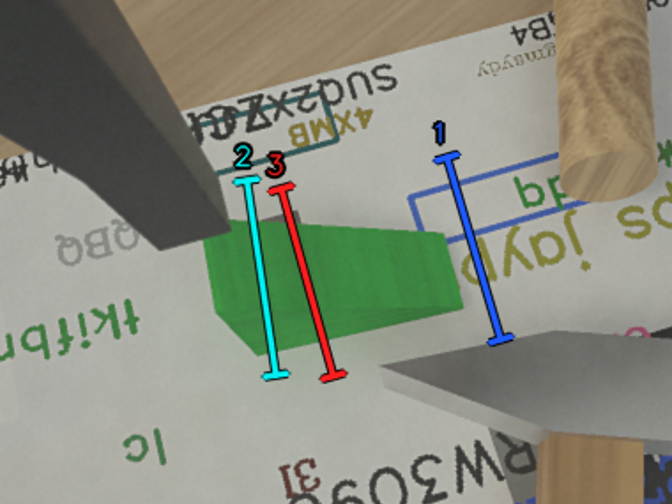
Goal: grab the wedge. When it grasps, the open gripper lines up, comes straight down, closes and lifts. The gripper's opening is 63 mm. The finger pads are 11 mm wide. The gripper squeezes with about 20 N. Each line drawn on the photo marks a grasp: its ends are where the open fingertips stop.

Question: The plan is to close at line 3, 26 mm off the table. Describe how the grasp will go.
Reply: It's held firmly, and lifts cleanly.
